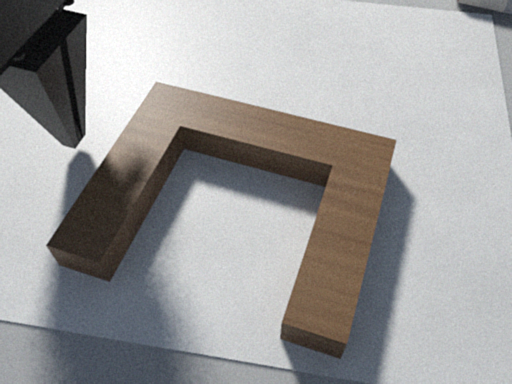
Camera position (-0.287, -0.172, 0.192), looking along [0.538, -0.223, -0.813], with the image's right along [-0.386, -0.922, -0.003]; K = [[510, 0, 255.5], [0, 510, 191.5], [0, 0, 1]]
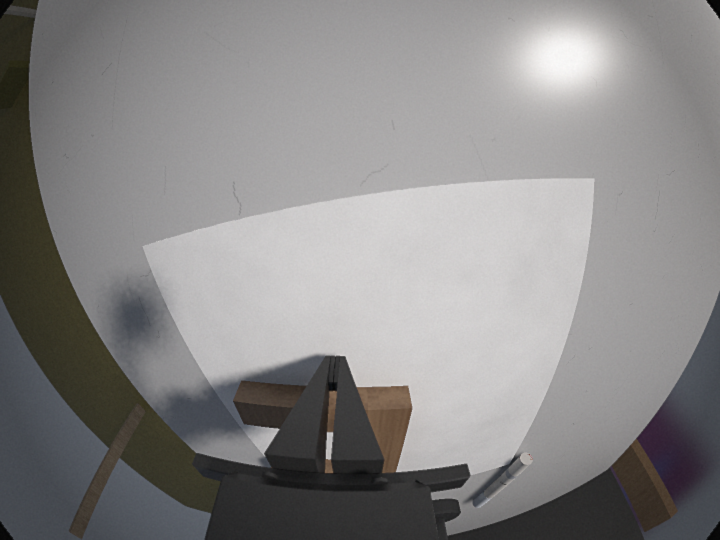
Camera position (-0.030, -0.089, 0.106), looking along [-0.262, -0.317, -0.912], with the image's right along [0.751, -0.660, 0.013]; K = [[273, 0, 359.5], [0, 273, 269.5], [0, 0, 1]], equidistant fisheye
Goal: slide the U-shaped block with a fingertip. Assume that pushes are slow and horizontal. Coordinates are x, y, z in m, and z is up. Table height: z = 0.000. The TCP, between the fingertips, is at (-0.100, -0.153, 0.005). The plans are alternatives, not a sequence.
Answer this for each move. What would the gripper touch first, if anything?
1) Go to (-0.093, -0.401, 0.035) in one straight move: The U-shaped block
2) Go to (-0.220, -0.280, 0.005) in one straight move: The U-shaped block
